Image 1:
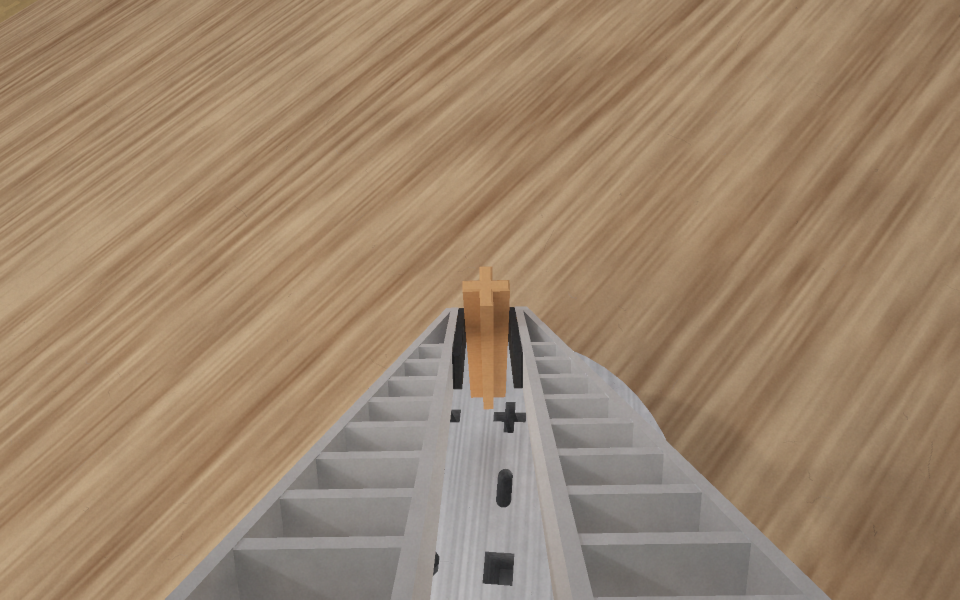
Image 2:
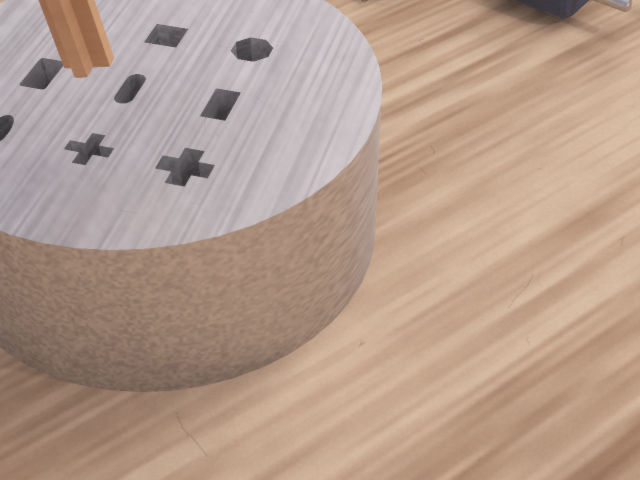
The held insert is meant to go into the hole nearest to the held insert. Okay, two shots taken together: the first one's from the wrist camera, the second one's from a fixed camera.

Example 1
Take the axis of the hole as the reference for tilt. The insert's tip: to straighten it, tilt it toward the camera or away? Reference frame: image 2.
Away, by 5°.

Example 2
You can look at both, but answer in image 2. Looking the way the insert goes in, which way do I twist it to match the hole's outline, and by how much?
Clockwise, 6°

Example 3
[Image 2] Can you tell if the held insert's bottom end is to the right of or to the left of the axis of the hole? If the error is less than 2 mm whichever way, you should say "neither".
right

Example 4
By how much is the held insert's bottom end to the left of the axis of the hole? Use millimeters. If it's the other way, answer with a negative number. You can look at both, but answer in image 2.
-4
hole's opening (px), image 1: (509, 417)
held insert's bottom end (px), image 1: (488, 393)
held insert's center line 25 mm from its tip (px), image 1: (487, 355)
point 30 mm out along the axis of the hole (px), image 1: (495, 377)
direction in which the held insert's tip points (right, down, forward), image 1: [0.02, 0.53, 0.85]
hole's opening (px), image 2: (88, 148)
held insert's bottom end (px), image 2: (89, 64)
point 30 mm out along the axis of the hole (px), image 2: (65, 34)
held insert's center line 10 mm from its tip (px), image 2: (74, 23)
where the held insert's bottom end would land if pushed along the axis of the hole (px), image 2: (105, 146)
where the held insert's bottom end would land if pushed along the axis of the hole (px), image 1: (499, 421)
